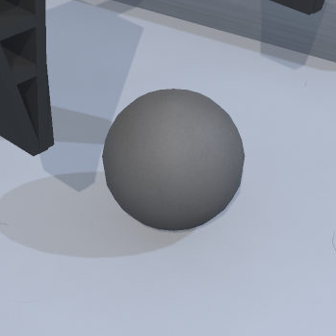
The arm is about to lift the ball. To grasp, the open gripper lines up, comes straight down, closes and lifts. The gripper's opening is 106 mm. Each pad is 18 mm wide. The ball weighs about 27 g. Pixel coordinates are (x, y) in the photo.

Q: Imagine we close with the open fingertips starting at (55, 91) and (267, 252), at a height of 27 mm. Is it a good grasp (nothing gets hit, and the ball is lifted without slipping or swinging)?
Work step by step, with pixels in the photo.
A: Way in: clear.
The fingers overlap it by 17 mm from their tips.
Width at the pads: 42 mm
Once gripped, the pads press on it about 15° from head-on.
Weight: about 27 g
Center of mass: (173, 159), 11 mm horizontally from the middle of where it's gripped
The pads can hold that.
Answer: Yes.
